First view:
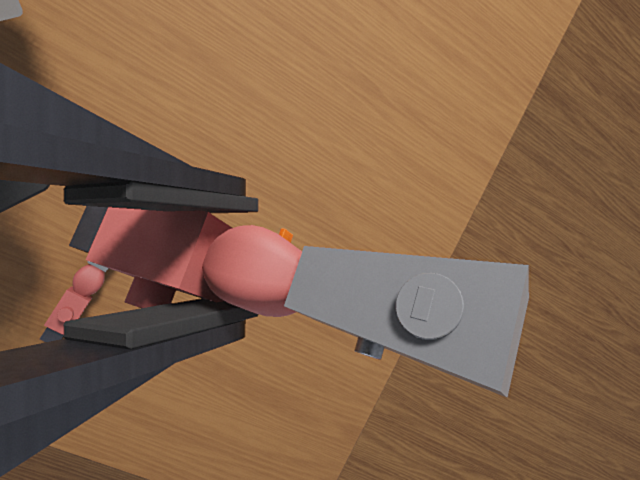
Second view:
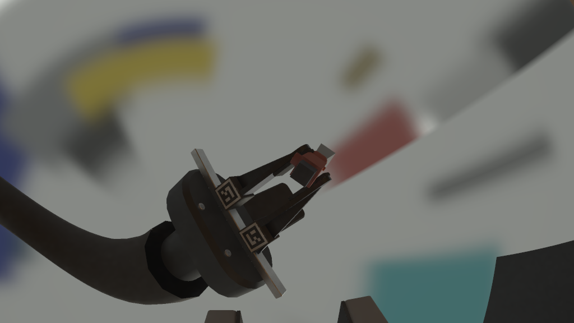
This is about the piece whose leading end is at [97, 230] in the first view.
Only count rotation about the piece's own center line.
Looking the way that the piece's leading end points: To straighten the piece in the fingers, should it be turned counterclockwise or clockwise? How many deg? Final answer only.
Counterclockwise, 20°
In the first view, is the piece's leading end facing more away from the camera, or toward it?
Away
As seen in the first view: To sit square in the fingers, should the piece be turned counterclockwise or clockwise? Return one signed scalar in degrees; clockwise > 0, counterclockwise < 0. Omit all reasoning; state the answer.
-20
